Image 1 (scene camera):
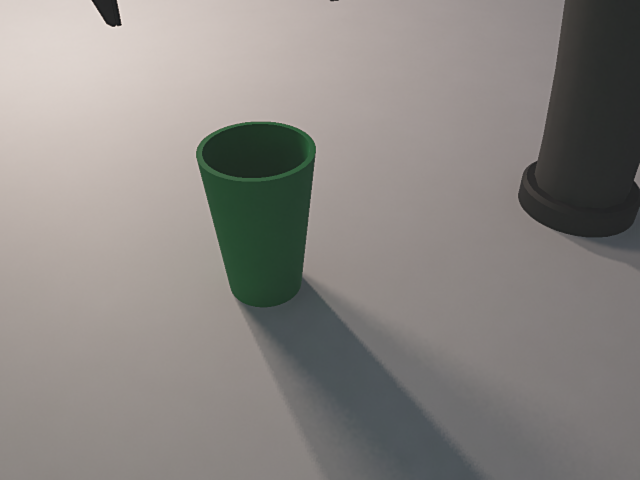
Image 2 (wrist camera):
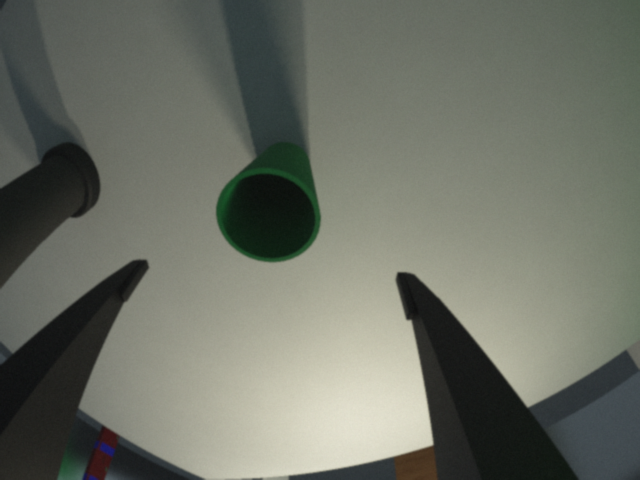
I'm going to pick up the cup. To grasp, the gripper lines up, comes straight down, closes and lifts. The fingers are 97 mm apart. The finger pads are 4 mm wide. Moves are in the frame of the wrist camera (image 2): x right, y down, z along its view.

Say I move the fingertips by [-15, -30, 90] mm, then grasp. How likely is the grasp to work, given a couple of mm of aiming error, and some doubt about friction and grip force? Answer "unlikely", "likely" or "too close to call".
likely

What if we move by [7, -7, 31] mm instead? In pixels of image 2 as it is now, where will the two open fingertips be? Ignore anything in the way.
[192, 243] and [395, 252]

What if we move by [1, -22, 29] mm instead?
[180, 214] and [383, 222]

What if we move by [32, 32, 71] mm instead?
[259, 308] and [418, 313]

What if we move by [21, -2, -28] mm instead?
[159, 265] and [481, 278]

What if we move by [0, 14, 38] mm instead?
[186, 285] and [377, 295]

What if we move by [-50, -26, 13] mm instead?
[81, 205] and [266, 208]

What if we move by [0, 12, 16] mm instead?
[166, 287] and [386, 299]

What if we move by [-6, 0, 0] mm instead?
[137, 263] and [381, 276]
